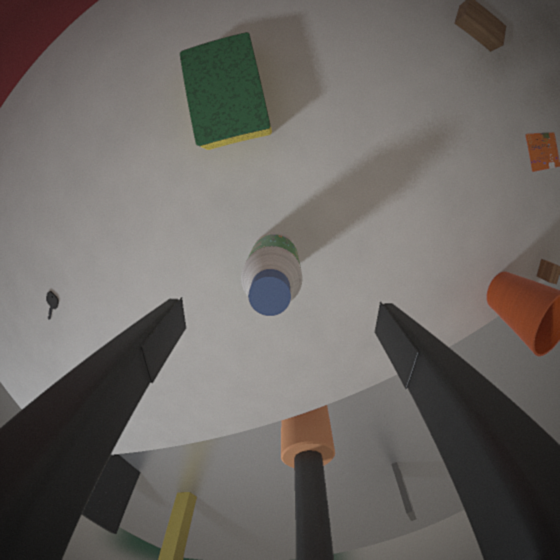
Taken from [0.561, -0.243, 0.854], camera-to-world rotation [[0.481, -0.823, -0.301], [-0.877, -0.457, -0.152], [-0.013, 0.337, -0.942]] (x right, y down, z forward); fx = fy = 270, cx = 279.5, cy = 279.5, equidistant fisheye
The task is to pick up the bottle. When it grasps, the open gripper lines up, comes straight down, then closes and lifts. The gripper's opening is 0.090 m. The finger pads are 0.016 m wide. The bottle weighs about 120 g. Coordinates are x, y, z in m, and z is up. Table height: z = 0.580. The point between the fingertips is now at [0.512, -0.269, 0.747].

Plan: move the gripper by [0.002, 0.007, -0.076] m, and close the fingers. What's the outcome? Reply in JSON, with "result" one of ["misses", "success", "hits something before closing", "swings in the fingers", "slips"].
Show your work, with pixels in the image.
Open fingertips: [212, 258] and [337, 261]
Their height above the table: 0.091 m
Way in: clear.
The fingers overlap it by 0.023 m from their tips.
They meet a corner or a slope.
That's too steep for friction to hold.
Answer: {"result": "slips"}

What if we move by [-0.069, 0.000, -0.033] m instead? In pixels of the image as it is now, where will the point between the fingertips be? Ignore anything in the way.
[231, 372]

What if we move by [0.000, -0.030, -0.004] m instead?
[333, 338]
